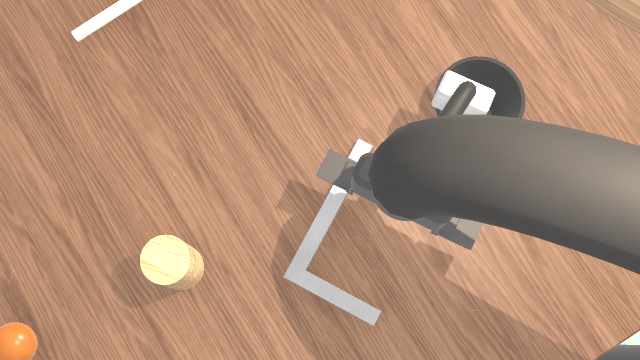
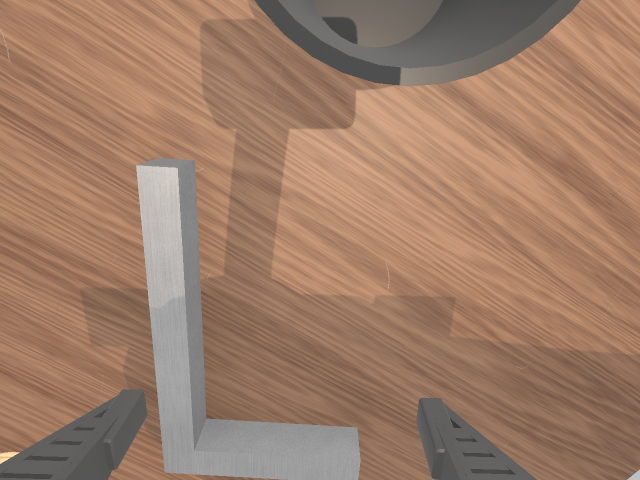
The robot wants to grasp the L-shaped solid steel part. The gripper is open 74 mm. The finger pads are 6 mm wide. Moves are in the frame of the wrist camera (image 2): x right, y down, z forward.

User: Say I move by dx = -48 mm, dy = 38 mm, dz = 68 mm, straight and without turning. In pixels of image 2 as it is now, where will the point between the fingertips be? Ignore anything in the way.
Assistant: (190, 427)

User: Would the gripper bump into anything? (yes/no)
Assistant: no
